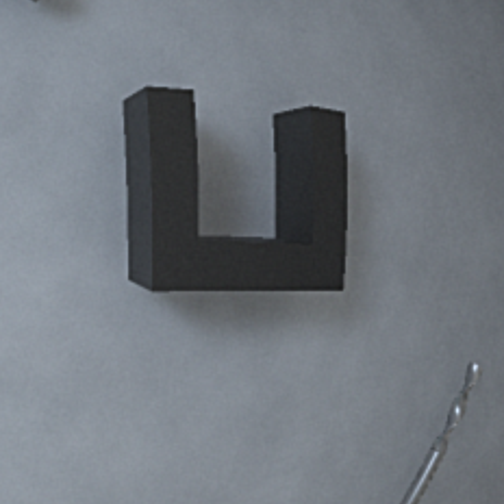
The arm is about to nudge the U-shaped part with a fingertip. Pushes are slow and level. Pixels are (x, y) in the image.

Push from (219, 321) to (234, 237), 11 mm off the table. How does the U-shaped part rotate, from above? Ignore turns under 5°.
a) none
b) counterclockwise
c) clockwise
a
